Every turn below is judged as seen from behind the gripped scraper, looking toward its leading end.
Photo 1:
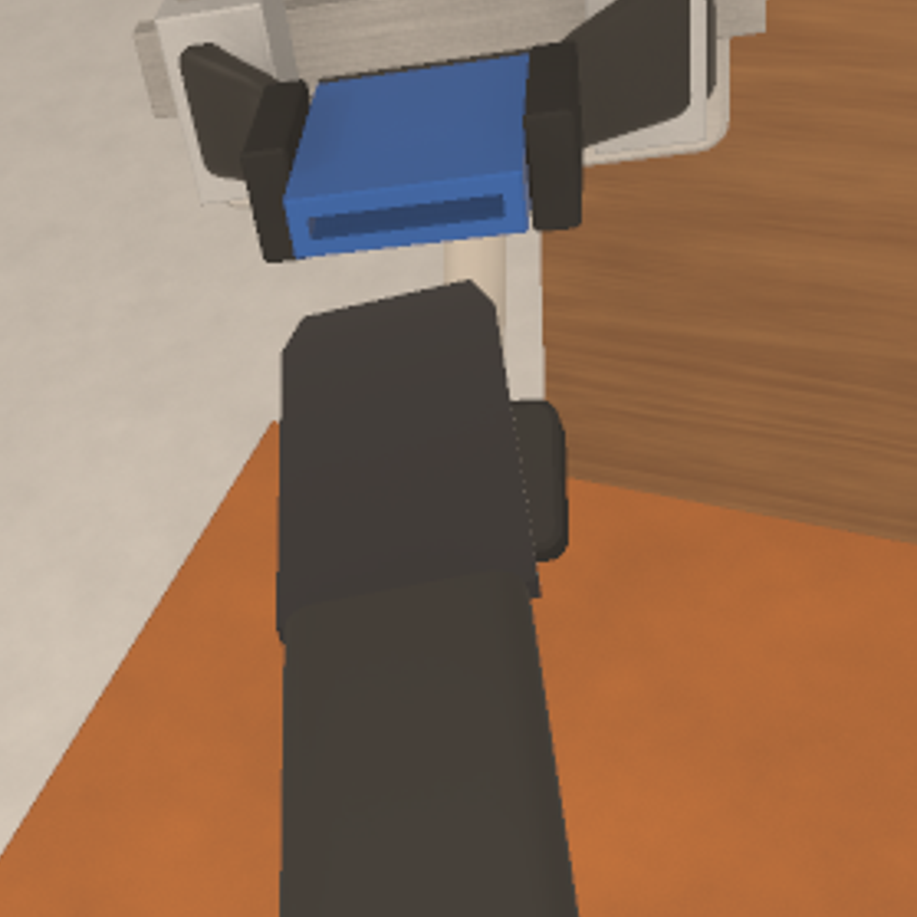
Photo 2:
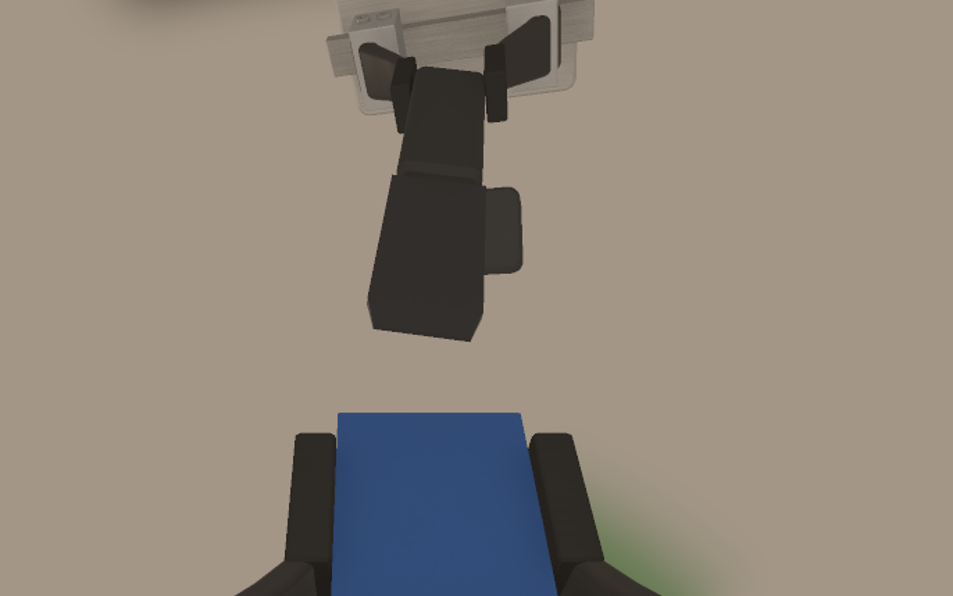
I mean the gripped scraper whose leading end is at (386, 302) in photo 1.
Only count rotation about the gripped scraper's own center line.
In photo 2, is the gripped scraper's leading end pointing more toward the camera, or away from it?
toward

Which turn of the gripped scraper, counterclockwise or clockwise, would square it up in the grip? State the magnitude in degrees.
clockwise, 15°
